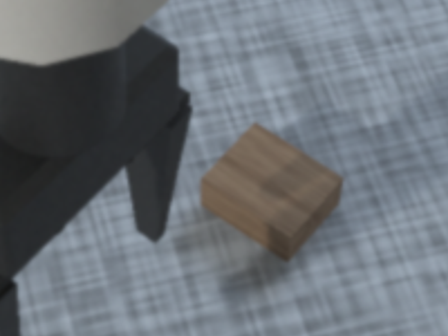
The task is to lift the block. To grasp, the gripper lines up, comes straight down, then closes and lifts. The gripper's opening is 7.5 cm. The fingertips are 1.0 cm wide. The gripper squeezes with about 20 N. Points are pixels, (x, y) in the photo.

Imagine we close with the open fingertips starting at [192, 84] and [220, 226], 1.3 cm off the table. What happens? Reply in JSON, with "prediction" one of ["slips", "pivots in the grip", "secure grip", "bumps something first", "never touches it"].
{"prediction": "slips"}
